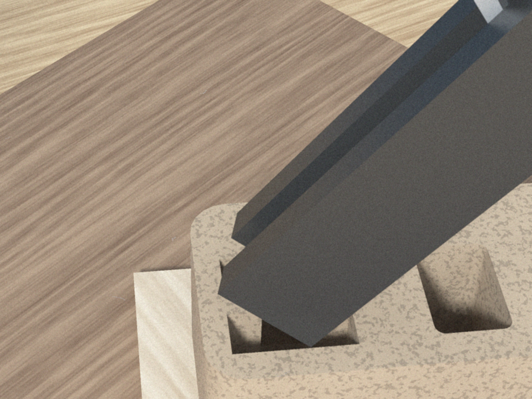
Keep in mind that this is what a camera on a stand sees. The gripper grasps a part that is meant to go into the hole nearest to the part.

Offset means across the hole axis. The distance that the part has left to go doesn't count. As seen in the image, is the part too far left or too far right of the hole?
Too far left
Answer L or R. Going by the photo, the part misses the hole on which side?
L
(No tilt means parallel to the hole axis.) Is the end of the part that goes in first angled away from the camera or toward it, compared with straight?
away
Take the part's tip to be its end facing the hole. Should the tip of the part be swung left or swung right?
It should be swung right.
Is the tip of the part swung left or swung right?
It's swung left.
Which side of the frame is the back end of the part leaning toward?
Right
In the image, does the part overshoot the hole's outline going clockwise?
Yes.
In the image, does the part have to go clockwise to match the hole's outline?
No.
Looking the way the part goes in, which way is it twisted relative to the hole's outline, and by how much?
Clockwise, 16°
